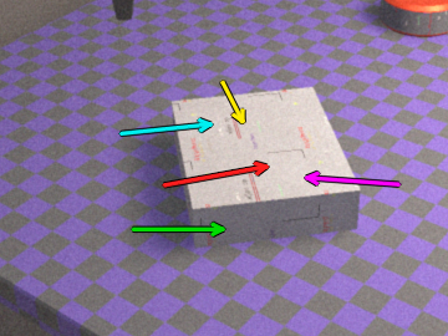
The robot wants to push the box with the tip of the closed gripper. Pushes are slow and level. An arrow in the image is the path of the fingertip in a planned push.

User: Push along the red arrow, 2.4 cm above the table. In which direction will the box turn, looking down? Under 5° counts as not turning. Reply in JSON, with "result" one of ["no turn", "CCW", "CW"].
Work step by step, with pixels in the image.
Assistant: The push goes from (164, 185) to (266, 166).
In the image, it goes mostly right.
The center of mass is at (258, 161). Projected to the push's height, it's at (258, 155).
The push's line passes below the center of mass.
Pushing right, below the center of mass, turns it counterclockwise.
Answer: {"result": "CCW"}
